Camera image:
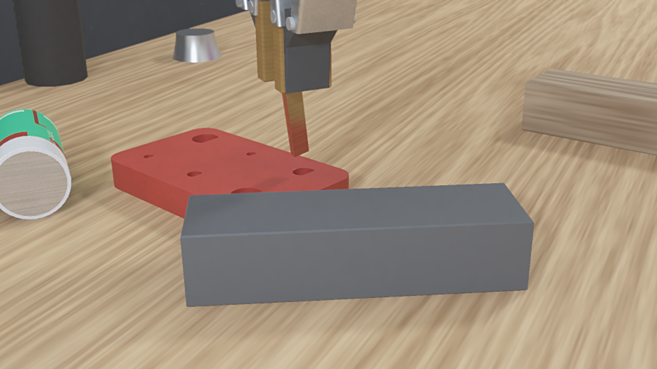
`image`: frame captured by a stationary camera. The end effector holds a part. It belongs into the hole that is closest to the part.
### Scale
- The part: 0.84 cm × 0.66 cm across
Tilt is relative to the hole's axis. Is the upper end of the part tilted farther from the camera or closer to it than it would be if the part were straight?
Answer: closer
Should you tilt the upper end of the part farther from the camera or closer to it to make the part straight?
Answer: farther
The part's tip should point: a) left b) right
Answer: a
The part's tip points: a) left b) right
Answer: b
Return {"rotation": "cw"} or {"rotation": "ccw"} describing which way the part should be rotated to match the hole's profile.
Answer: {"rotation": "ccw"}
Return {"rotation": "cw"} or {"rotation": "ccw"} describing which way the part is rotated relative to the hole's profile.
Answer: {"rotation": "cw"}
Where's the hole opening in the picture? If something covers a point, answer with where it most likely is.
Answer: (303, 171)
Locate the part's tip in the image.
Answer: (299, 151)
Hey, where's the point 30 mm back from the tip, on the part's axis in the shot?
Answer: (294, 108)
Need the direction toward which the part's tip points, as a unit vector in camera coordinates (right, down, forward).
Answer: [0.05, 0.55, 0.83]
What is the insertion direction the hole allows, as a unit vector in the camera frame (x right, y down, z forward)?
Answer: [0.01, 0.92, 0.38]
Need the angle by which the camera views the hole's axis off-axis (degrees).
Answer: 68.5 degrees
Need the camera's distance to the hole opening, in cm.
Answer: 35.4 cm
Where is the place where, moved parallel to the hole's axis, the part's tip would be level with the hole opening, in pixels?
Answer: (300, 172)
